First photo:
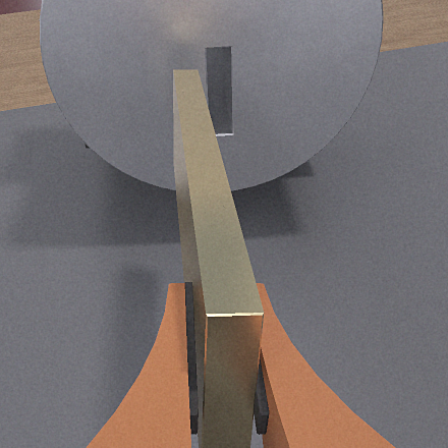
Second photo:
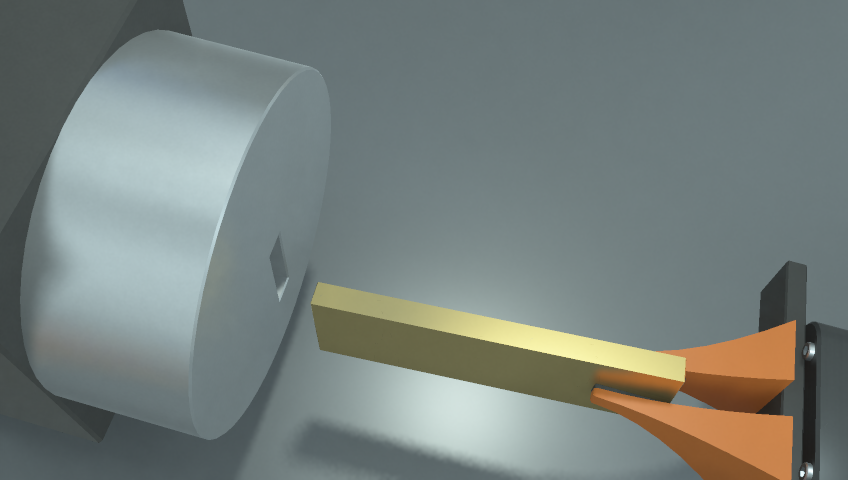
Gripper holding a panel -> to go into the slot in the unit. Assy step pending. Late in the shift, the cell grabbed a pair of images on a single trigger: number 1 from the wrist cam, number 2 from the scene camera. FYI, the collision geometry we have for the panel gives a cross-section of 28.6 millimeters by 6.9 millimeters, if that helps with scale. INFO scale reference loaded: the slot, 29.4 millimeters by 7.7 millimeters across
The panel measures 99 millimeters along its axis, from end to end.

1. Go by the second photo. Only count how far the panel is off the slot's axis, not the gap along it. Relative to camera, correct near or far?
Far
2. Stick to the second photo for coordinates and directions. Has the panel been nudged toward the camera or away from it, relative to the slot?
Toward it
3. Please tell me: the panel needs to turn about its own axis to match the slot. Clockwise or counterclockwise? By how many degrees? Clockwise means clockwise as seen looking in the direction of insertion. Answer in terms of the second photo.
Counterclockwise, 4°
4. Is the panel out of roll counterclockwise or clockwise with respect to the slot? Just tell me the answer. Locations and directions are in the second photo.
Clockwise
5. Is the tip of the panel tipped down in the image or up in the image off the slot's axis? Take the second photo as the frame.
Down
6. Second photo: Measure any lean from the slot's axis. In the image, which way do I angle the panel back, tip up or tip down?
Tip up
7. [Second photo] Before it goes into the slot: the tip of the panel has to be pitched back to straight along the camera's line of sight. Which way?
Toward the lens
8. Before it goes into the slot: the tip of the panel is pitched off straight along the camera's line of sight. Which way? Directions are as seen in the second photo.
Away from the lens
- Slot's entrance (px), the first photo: (219, 93)
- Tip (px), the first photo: (185, 117)
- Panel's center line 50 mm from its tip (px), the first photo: (198, 204)
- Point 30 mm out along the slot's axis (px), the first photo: (228, 136)
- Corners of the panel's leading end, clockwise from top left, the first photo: (173, 69), (197, 69), (195, 160), (173, 160)
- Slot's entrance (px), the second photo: (279, 268)
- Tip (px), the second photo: (318, 317)
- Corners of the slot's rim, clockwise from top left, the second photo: (279, 232), (288, 278), (280, 300), (270, 256)
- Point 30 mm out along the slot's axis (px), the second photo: (378, 295)
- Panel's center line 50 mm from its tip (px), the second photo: (492, 353)
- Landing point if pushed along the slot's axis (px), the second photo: (266, 302)
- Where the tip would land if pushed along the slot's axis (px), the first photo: (184, 96)
